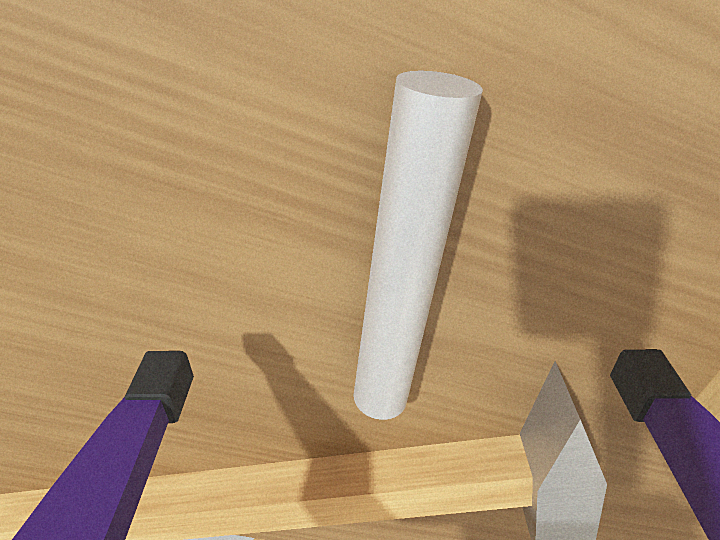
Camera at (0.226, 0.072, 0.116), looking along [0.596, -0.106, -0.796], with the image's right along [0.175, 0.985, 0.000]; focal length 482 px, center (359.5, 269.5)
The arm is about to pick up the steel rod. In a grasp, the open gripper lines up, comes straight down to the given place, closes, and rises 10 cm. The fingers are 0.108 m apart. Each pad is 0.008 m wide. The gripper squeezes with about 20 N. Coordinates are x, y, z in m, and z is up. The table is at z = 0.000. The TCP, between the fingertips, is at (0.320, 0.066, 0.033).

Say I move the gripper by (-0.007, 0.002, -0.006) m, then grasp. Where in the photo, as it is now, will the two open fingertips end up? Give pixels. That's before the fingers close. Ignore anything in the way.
(194, 325) and (616, 323)

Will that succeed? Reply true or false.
false
